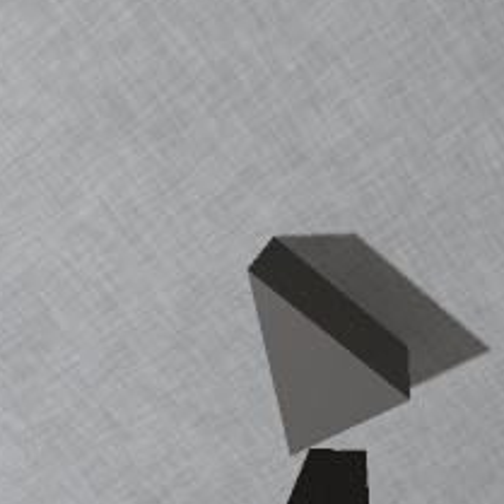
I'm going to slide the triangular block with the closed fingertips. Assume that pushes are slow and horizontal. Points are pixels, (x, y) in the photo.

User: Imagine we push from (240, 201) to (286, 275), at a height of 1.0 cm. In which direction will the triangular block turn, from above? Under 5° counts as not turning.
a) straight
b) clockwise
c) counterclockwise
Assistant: a
